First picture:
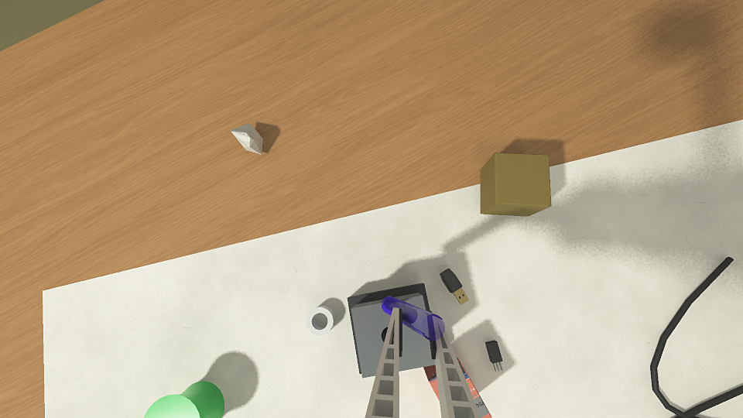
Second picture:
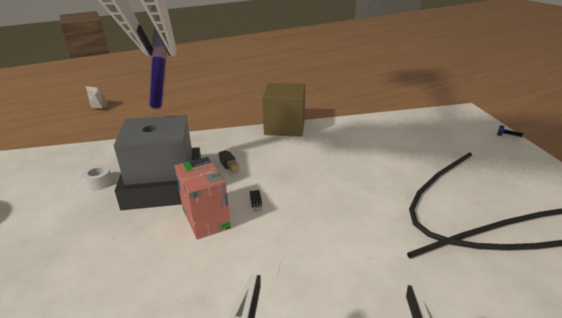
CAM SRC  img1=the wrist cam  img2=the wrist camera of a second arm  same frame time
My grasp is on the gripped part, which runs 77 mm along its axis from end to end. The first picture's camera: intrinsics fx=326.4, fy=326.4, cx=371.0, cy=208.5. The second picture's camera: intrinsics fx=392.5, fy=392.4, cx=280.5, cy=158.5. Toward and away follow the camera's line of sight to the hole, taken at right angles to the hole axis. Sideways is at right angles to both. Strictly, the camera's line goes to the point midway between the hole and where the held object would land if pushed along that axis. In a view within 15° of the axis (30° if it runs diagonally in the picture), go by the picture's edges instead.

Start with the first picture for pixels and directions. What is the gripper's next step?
Tilt the gripped part's back end 15° left and 3° up in the image, pivoting on its tip. Move the gripped part 21.6 mm down in the image. Then slide it straight in.
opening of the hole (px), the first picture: [390, 335]
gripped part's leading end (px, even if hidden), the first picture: [389, 304]
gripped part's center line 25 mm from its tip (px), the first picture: [399, 310]
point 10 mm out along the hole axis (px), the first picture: [390, 338]
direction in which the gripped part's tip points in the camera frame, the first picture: [-0.21, 0.15, 0.97]
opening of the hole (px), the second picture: [149, 128]
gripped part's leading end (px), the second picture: [155, 106]
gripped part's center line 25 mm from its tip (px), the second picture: [157, 79]
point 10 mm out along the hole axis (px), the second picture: [147, 117]
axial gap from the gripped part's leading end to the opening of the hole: 10.1 mm
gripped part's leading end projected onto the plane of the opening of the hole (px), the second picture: [157, 117]
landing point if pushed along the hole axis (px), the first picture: [389, 303]
